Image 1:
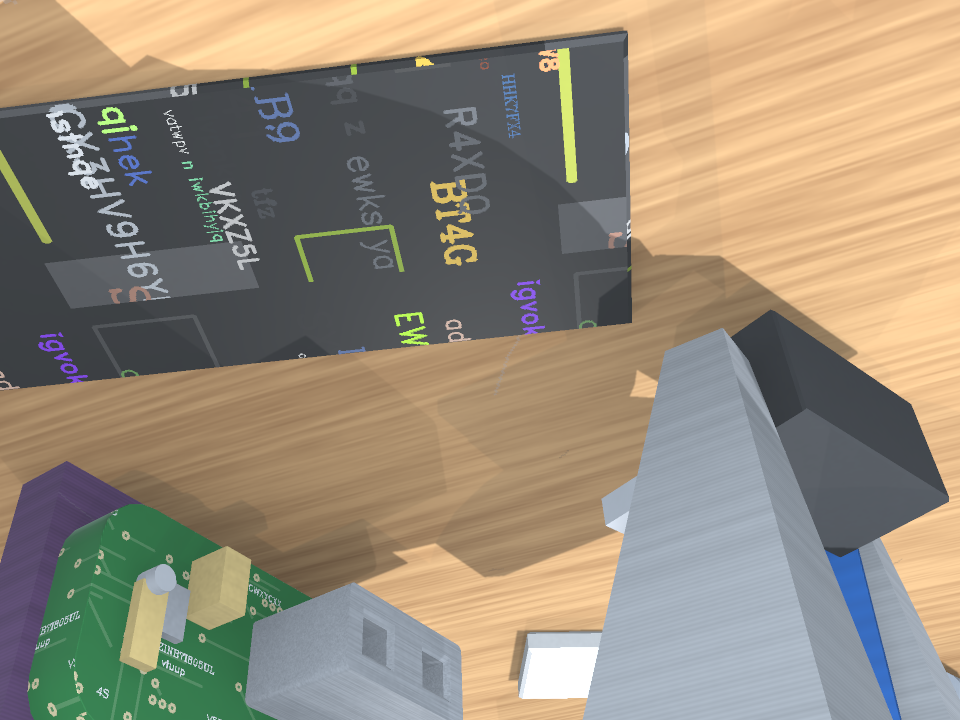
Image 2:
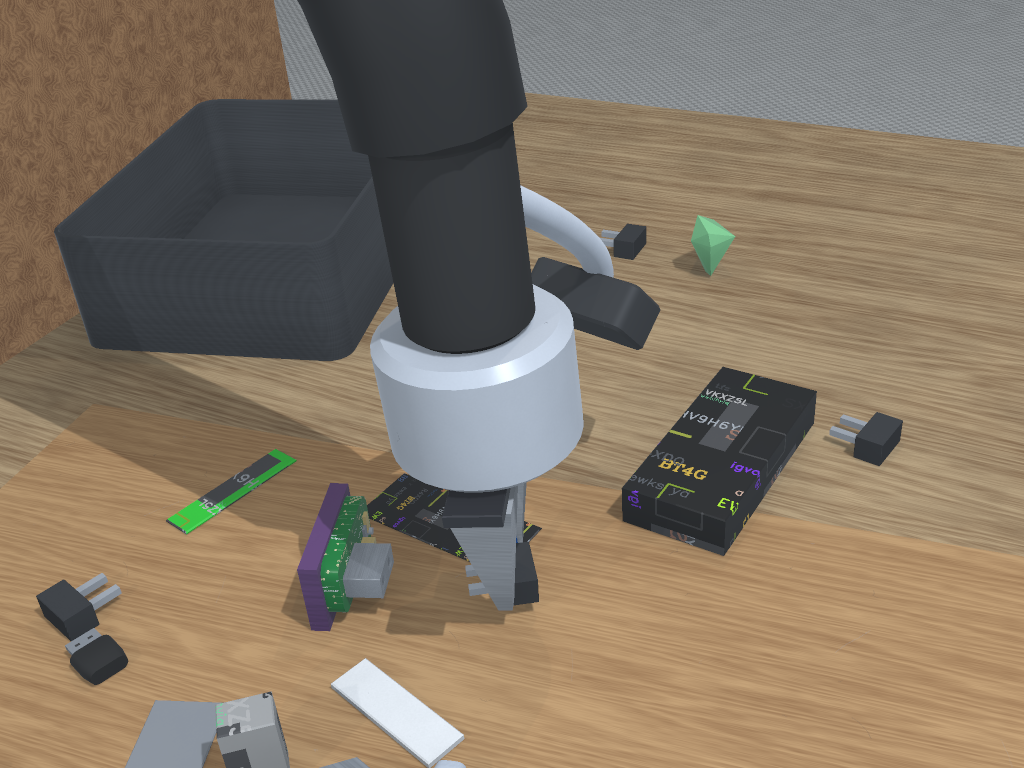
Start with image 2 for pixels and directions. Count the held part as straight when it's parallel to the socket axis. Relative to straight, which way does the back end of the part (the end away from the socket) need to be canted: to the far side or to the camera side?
Camera side
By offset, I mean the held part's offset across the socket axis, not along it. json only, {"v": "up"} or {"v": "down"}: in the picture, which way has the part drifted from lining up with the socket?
{"v": "down"}
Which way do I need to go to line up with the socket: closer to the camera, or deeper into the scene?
Closer to the camera.
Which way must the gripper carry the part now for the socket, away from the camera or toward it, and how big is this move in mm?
Toward the camera, 3 mm.
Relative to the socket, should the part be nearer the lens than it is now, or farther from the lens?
Nearer
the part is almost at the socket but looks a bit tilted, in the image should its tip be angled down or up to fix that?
its tip should be angled up.
